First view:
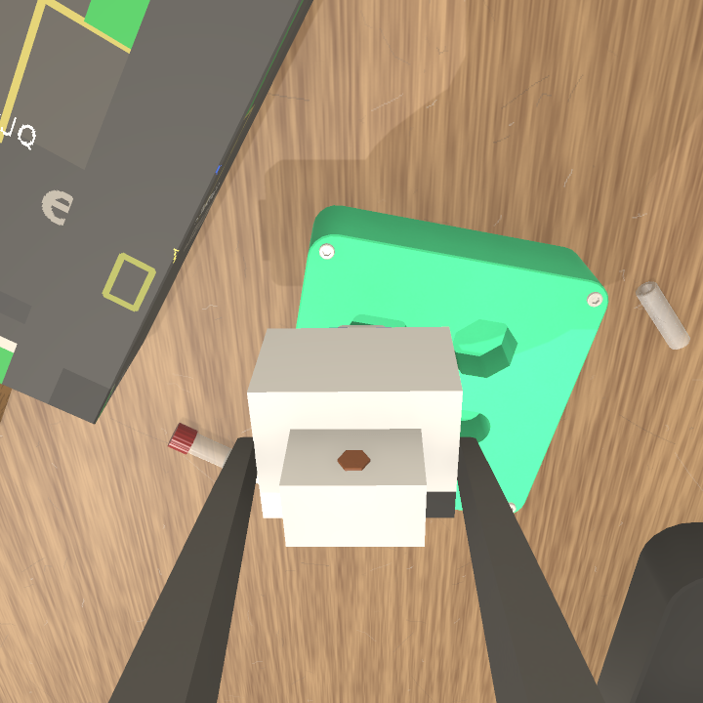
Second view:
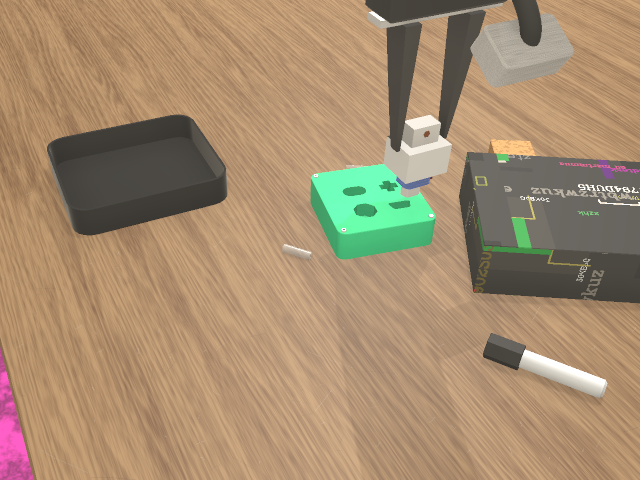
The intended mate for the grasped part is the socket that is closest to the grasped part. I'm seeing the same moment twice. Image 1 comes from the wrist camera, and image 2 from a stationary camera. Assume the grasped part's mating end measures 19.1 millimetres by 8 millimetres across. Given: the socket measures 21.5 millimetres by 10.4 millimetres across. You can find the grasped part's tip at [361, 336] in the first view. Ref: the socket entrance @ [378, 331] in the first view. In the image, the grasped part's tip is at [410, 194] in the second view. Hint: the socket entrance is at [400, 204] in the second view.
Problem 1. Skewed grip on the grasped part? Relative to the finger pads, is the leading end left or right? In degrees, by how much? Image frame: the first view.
2° right

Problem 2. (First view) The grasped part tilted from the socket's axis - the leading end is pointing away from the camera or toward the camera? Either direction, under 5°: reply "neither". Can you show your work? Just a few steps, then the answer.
If it were straight, the grasped part would be seen about 28° from end-on
It's seen about 28° from end-on
Its tail end leans 28 - 28 = 0°
Answer: neither

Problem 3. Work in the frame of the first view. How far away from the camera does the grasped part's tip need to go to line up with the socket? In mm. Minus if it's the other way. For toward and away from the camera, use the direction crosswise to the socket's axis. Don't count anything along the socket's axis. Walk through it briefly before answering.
The first view: leading end at [361, 336], socket at [378, 331]
The second view: leading end at [410, 194], socket at [400, 204]
Let g be the gap along the axis, d the offset away from the first view's camera, and s the offset to the right in the first view
s ≈ -5.2 mm
In the first view it looks 1.1 mm out along the axis: 0.47 g + 0.88 d + 0.02 s = 1.1
In the second view it looks 11.0 mm out along the axis: 0.81 g + 0.46 d - 0.37 s = 11.0
Solving: g = 15.0 mm, d = -6.6 mm
Answer: 6.6

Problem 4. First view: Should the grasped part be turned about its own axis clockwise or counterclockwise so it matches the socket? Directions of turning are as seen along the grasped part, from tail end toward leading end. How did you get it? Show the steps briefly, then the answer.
Across its leading end, its midline runs from [332, 336] to [391, 336]
Matched to the socket, that would run from [332, 331] to [390, 341]
So it's rolled about 12° counterclockwise
Answer: Clockwise
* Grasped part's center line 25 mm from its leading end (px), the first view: [359, 381]
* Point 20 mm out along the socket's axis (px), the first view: [380, 363]
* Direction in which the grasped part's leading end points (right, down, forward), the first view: [0.03, -0.50, 0.87]
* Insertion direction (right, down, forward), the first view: [0.00, -0.50, 0.87]
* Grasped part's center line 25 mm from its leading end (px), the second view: [414, 171]
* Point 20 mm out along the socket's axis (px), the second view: [402, 187]
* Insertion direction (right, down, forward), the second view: [-0.03, 0.77, 0.63]
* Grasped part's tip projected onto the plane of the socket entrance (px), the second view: [408, 206]
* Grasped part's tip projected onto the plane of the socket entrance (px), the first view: [361, 314]
